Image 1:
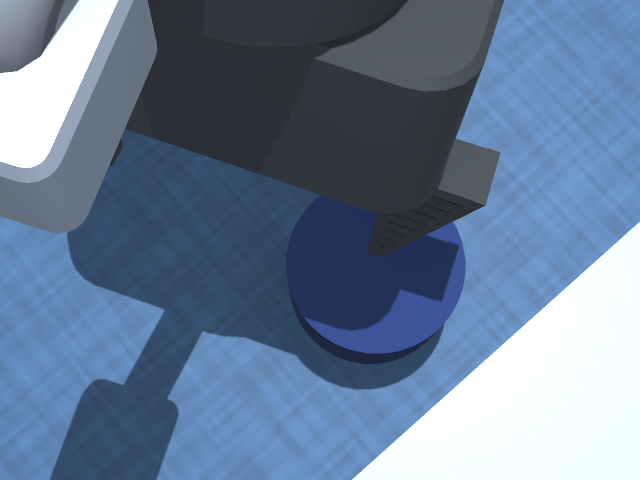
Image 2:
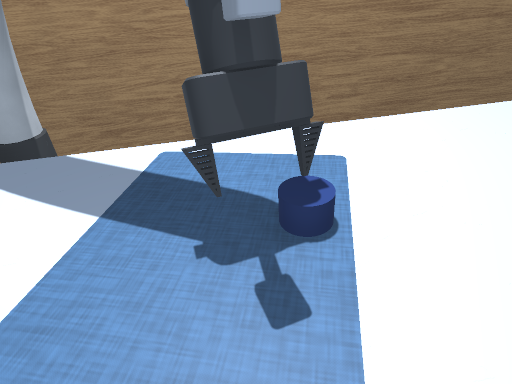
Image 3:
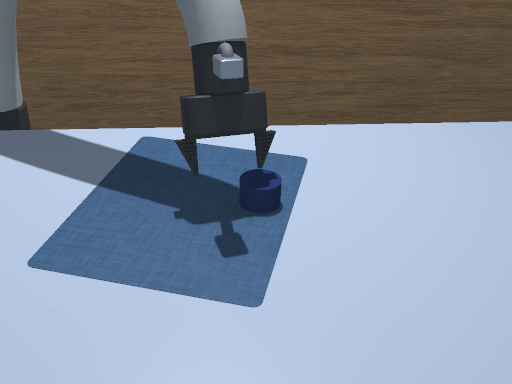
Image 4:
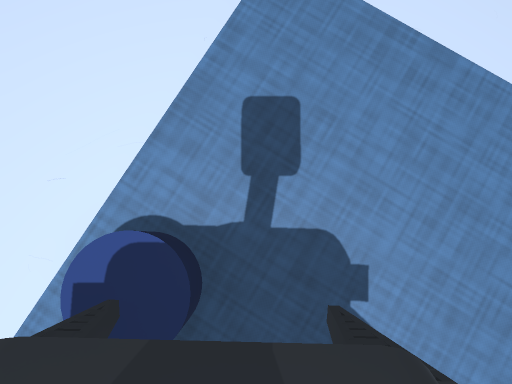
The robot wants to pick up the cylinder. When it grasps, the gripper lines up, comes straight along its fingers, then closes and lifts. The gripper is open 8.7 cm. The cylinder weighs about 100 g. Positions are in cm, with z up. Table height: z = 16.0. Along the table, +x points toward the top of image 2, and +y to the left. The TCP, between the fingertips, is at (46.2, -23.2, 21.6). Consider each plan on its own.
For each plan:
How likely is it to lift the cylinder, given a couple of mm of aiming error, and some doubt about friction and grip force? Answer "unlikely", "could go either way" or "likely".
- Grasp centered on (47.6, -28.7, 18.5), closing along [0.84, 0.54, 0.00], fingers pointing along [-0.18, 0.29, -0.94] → likely
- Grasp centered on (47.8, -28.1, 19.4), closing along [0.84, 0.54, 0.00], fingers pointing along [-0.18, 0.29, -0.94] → likely
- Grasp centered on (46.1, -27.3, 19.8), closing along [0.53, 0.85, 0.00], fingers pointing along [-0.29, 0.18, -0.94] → could go either way
